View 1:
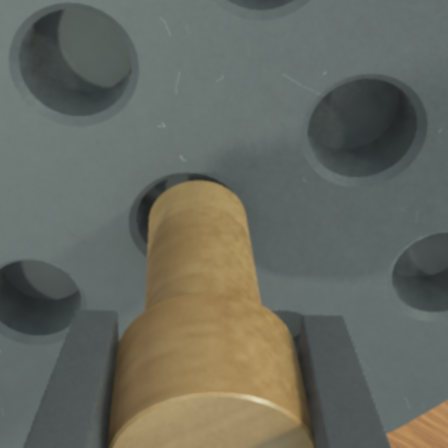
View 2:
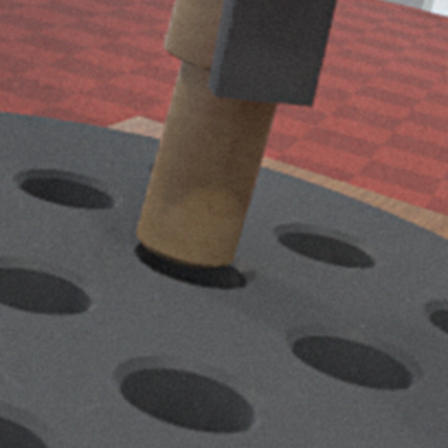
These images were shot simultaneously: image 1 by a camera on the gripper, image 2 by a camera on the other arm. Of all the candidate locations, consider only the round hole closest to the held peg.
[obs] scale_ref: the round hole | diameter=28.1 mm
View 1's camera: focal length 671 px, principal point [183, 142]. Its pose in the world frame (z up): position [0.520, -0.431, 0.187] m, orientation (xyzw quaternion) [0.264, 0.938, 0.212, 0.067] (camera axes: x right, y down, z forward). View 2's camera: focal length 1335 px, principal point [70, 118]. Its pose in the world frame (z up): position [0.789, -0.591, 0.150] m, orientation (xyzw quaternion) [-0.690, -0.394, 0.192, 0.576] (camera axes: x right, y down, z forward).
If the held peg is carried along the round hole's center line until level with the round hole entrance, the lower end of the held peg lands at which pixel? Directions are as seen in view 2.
[182, 257]
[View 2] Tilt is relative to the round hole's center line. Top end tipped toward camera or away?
away
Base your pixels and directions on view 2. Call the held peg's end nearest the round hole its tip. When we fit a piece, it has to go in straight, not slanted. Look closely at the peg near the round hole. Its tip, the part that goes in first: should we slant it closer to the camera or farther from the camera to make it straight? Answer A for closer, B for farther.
B
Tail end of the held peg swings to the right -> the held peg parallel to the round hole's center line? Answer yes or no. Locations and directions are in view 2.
No
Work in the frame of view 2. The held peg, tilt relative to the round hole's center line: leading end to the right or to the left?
Left
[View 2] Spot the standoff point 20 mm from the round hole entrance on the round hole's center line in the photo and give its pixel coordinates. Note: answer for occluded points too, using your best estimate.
[212, 190]
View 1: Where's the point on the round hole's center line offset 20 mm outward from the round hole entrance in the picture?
[186, 267]
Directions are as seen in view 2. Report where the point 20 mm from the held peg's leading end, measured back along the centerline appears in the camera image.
[203, 178]
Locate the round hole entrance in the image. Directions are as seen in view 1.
[186, 224]
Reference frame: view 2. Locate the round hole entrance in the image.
[195, 262]
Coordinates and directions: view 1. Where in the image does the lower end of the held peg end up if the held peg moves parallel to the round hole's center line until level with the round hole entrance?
[197, 214]
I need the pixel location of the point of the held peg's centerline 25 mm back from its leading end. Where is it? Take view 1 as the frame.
[201, 279]
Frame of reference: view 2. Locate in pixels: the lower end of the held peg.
[183, 250]
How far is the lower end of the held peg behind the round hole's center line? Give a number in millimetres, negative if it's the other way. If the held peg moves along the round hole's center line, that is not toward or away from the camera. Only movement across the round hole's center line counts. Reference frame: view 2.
2
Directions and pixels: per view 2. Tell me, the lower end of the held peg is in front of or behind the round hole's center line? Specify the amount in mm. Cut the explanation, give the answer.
2 mm behind
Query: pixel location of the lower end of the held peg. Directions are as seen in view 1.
[197, 218]
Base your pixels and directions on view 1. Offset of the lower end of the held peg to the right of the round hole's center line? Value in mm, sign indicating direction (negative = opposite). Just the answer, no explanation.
3
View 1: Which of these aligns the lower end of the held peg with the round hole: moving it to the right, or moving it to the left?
Left
